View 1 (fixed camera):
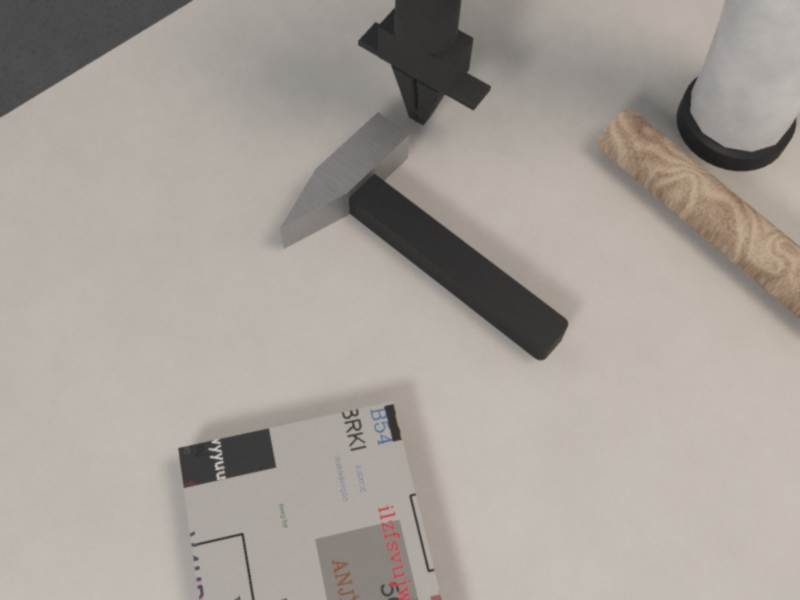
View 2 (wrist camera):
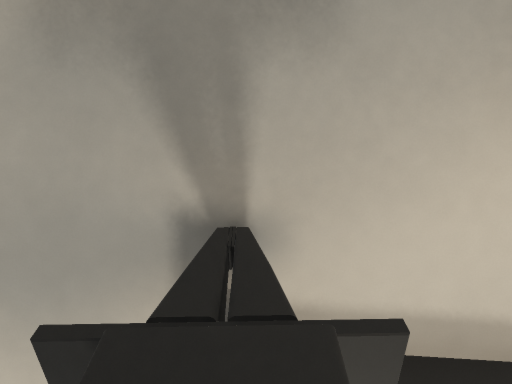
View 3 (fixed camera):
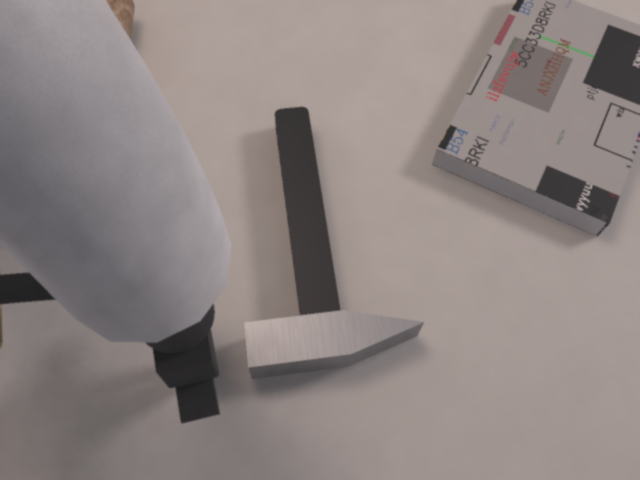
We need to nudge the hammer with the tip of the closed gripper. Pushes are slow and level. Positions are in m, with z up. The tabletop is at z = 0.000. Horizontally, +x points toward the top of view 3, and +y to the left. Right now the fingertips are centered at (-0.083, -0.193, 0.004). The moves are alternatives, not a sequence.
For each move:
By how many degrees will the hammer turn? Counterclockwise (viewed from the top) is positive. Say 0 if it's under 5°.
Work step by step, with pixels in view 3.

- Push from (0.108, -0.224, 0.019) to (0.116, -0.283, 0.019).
Center of mass: (316, 329)
Path: (256, 130) to (328, 123)
Looking along the push, its line passes 0.174 m left of the center of mass.
Pushing on the left turns it clockwise.
Answer: -16

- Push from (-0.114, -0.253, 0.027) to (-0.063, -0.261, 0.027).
Center of mass: (316, 329)
Path: (284, 401) to (297, 326)
Looking along the push, its line passes 0.013 m left of the center of mass.
Pushing on the left turns it clockwise.
Answer: -20

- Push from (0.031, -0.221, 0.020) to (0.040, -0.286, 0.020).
Center of mass: (316, 329)
Path: (247, 211) to (333, 202)
Looking along the push, its line passes 0.099 m left of the center of mass.
Pushing on the left turns it clockwise.
Answer: -22

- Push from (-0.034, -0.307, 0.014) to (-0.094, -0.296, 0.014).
Center of mass: (316, 329)
Path: (362, 295) to (347, 375)
Looking along the push, its line passes 0.027 m left of the center of mass.
Pushing on the left turns it clockwise.
Answer: -41

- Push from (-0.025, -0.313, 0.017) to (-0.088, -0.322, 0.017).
Center of mass: (316, 329)
Path: (370, 282) to (386, 367)
Looking along the push, its line passes 0.044 m left of the center of mass.
Pushing on the left turns it clockwise.
Answer: -33

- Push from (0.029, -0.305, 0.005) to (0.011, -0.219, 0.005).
Center of mass: (316, 329)
Path: (355, 224) to (245, 244)
Looking along the push, its line passes 0.081 m right of the center of mass.
Pushing on the right turns it counterclockwise.
Answer: 42
